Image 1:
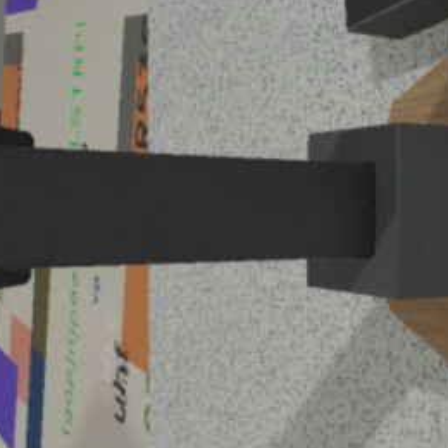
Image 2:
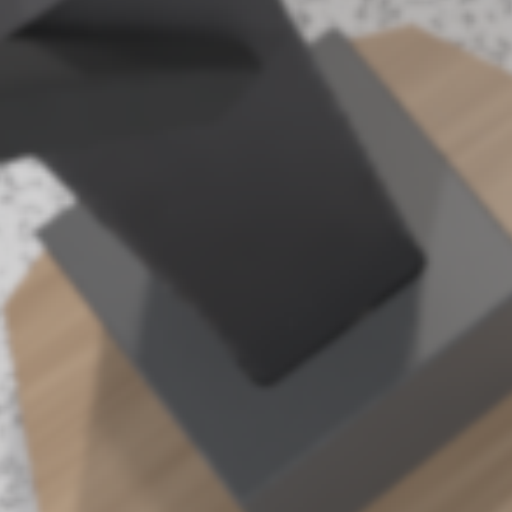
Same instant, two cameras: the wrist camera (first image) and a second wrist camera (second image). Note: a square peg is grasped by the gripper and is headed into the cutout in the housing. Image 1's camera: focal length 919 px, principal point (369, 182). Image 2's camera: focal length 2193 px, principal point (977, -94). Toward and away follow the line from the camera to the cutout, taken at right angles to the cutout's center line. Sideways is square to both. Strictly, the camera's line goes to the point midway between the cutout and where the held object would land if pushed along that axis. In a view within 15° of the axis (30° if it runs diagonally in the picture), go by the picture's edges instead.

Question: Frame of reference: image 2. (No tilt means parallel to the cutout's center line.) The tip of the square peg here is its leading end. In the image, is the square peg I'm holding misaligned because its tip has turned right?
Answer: Yes
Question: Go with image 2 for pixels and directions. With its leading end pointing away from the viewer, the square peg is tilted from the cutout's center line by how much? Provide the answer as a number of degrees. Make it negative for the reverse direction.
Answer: 0.7
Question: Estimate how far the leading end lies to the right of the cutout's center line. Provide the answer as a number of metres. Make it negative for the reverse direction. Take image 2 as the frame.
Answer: 0.000
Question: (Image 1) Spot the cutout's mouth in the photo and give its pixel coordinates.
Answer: (348, 210)
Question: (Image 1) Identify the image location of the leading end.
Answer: (344, 210)
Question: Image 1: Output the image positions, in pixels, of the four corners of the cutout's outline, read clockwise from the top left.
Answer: (324, 164), (375, 161), (375, 259), (323, 255)
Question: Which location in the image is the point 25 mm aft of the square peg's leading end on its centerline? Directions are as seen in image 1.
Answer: (231, 209)
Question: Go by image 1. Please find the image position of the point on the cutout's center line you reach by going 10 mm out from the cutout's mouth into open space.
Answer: (303, 209)
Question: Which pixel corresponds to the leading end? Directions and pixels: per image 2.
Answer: (289, 249)
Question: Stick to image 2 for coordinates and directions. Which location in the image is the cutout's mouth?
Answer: (289, 252)
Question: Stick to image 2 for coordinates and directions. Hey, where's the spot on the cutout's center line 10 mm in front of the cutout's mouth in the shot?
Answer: (273, 216)
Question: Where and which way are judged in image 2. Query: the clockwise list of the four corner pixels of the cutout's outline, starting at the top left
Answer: (142, 239), (316, 118), (435, 264), (261, 394)
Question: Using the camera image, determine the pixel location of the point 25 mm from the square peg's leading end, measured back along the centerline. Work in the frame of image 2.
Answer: (225, 164)
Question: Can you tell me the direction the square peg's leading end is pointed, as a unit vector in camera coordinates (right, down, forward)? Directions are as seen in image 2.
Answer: [-0.08, 0.41, 0.91]
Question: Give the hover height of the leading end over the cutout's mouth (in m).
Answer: 0.001 m
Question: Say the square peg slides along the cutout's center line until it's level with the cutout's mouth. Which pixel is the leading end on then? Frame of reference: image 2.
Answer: (290, 252)
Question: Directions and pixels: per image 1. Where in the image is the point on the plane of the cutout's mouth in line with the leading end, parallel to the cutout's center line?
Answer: (348, 210)
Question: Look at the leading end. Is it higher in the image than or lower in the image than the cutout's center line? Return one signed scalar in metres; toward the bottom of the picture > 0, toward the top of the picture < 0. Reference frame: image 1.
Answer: 0.000
